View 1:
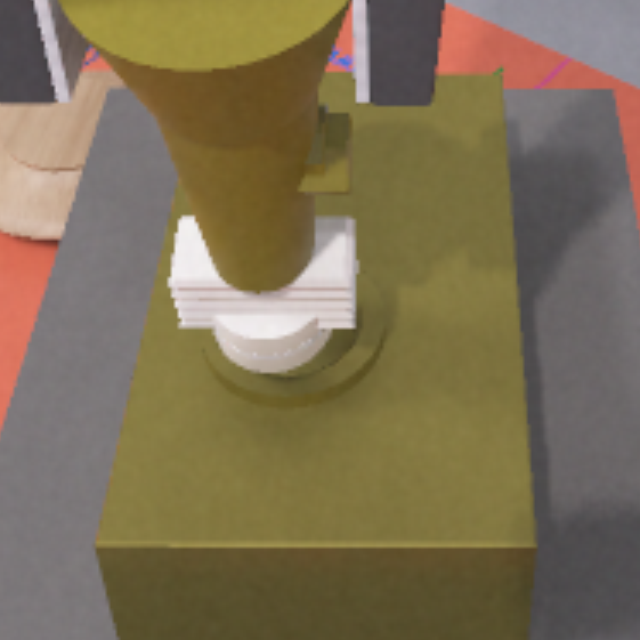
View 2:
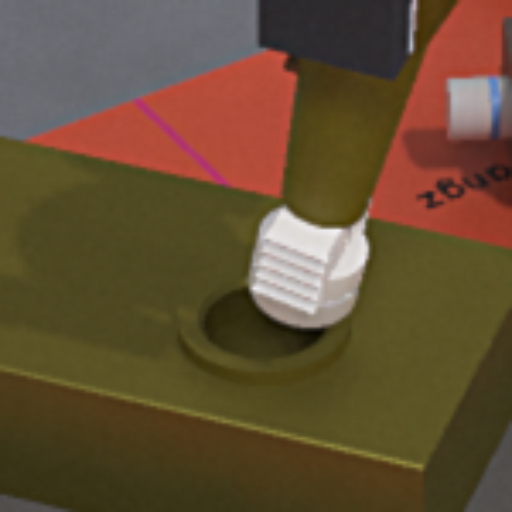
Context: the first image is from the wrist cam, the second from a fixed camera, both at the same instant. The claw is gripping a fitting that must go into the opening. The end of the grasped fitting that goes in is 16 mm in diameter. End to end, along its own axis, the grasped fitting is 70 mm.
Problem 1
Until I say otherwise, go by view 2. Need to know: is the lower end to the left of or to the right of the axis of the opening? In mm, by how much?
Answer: right, 5 mm
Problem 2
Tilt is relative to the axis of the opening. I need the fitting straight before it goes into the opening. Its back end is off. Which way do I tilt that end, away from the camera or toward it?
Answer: Away from the camera.
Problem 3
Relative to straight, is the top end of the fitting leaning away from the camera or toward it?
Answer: It leans 4 degrees toward the camera.
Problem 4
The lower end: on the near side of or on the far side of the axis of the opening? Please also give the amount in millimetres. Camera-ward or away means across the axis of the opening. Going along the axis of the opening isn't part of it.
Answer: near side, 4 mm
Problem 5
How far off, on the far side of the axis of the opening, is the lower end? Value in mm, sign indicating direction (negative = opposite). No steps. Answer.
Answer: -4
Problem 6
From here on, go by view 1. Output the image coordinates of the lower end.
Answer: (274, 319)
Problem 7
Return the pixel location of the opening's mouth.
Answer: (293, 319)
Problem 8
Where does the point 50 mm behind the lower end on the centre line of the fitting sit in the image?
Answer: (234, 83)
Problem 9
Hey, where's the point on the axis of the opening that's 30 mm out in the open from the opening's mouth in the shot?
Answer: (280, 162)
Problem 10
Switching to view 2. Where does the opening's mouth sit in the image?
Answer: (264, 317)
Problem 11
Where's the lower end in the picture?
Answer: (301, 291)
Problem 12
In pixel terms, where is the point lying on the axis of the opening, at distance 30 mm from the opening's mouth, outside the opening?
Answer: (262, 150)
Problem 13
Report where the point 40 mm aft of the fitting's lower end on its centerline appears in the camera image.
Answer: (354, 79)
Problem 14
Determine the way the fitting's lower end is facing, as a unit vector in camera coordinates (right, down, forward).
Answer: [-0.18, 0.64, 0.75]
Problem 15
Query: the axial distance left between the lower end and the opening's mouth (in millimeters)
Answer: 8 mm
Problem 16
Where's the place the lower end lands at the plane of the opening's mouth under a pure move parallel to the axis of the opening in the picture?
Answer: (301, 332)
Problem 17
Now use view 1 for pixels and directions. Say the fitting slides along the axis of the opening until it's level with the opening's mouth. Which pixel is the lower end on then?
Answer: (278, 356)
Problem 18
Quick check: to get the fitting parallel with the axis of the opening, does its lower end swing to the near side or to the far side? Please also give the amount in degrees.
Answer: near side, 11 degrees
